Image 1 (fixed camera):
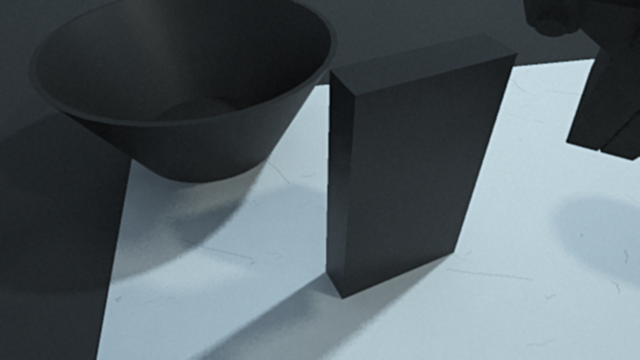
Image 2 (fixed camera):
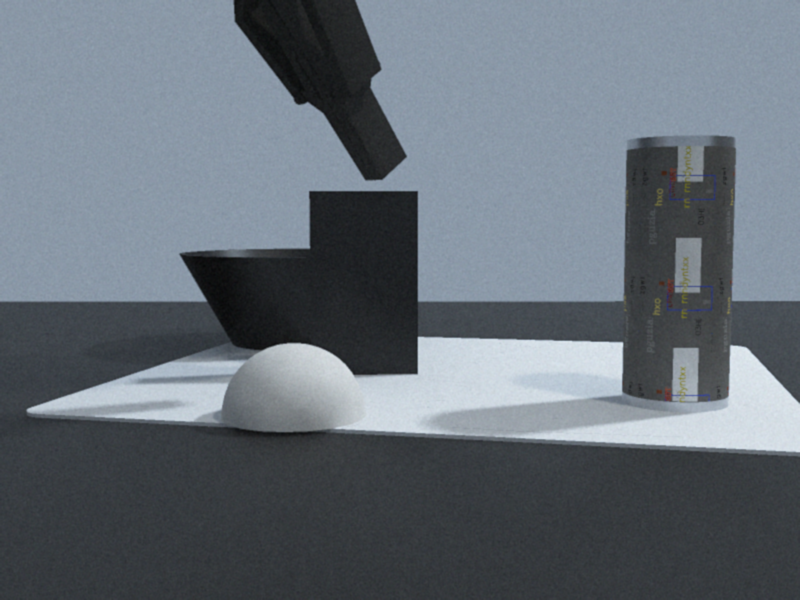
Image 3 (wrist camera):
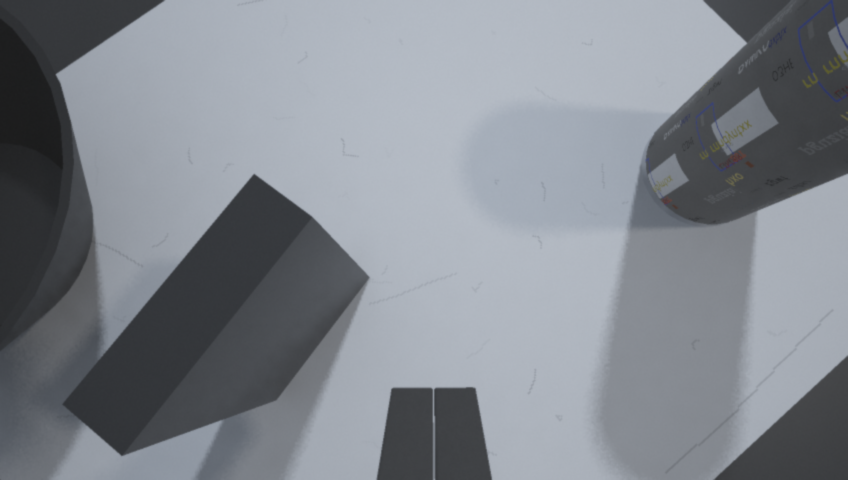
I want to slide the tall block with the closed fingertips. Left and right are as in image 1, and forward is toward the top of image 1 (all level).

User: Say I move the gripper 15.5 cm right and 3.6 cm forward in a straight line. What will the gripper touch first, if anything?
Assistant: The can
